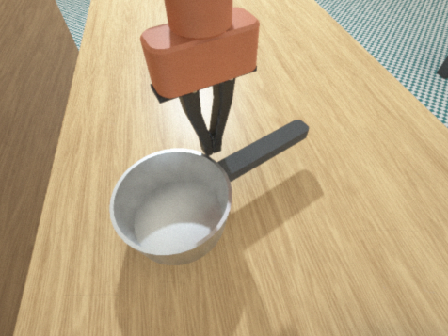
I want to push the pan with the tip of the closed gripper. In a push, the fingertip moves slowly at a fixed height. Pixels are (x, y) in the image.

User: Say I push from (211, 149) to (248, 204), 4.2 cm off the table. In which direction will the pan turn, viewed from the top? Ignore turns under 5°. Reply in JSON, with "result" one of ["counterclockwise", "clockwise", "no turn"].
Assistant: {"result": "clockwise"}
